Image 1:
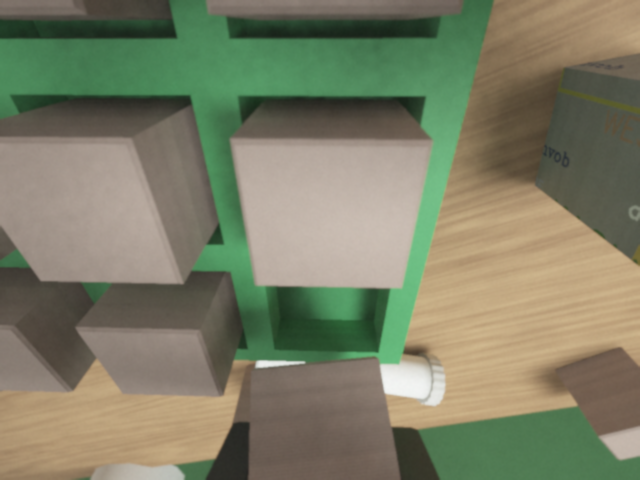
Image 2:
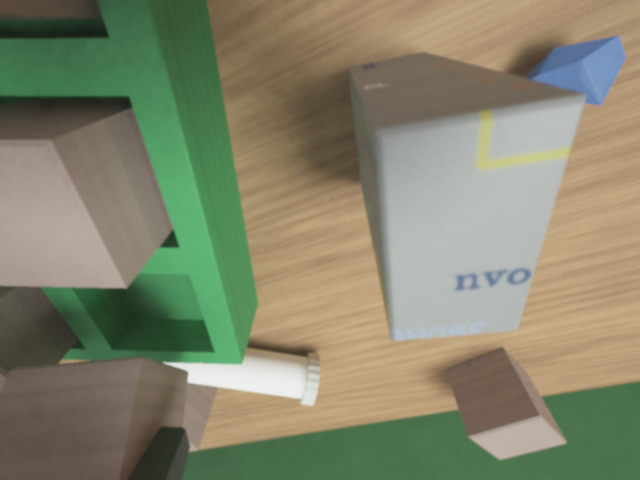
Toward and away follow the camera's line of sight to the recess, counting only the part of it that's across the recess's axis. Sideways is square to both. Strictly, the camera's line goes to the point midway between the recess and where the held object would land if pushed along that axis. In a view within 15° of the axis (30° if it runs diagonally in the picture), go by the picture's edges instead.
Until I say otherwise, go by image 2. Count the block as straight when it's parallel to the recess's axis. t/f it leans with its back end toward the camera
false
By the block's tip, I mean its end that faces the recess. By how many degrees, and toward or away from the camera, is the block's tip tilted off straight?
16 degrees, toward the camera.
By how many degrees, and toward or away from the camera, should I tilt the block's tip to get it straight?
16 degrees, away from the camera.
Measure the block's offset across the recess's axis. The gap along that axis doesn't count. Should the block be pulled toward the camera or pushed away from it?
pulled
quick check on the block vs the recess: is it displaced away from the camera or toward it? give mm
away from the camera, 5 mm
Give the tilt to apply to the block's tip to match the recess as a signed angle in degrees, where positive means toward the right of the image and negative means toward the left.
+20°
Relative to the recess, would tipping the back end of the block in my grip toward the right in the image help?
No
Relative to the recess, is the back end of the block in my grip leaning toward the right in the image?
Yes
